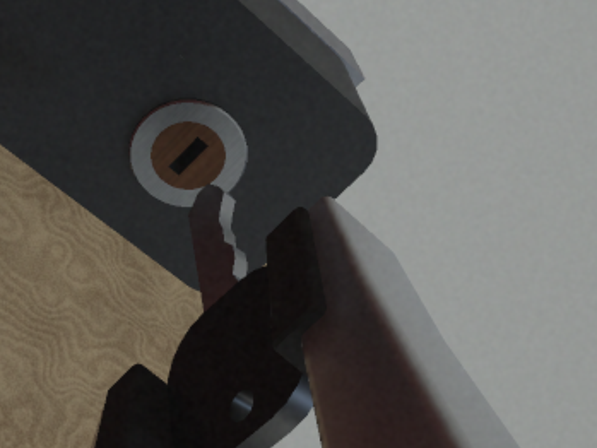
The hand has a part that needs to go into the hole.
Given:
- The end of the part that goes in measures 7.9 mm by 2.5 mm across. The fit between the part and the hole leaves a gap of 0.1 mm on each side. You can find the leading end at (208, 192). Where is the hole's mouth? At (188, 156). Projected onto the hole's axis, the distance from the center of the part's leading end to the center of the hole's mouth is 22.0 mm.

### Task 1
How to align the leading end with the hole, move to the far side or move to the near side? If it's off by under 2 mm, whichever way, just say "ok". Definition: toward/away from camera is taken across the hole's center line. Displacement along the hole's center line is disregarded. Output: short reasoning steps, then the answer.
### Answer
Leading end at (208, 192), hole at (188, 156)
Gap along the axis ≈ 22.0 mm
Pushed straight in, it lands at (206, 138)
Its miss has a component of 17.8 px to the near side
Scale that way ≈ 4.93 px/mm
Offset = 17.8 / 4.93 = 3.6 mm
Answer: far side
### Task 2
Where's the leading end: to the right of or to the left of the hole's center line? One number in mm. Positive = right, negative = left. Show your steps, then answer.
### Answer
Leading end at (208, 192), hole at (188, 156)
Gap along the axis ≈ 22.0 mm
Pushed straight in, it lands at (206, 138)
Its miss has a component of 18.7 px right
Scale that way ≈ 5.41 px/mm
Offset = 18.7 / 5.41 = 3.5 mm
Answer: 3.5
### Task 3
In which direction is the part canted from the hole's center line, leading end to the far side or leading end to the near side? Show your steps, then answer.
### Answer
If it were straight, the part would be seen about 27° from end-on
It's seen about 36° from end-on
Its rear end leans 36 - 27 = 9° to the far side, so its leading end points to the near side
Answer: near side
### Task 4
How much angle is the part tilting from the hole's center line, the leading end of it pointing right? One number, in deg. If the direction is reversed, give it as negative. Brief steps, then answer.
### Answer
Leading end at (208, 192)
50 mm back along its center line: (257, 441)
If it were straight, that would be at (215, 396)
The difference has a component of 43.6 px right
At about 8.85 px/mm, that's 43.6 / 8.85 = 4.9 mm
Its rear end leans asin(4.9 / 50) = 6° that way, so its leading end points left
Answer: -6
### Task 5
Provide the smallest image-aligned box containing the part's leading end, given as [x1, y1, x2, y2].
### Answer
[198, 183, 219, 200]
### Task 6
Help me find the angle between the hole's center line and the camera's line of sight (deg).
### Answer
25
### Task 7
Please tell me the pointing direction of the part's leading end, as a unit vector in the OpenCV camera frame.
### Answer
[-0.14, -0.53, 0.83]
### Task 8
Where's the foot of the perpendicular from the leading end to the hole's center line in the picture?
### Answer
(187, 212)
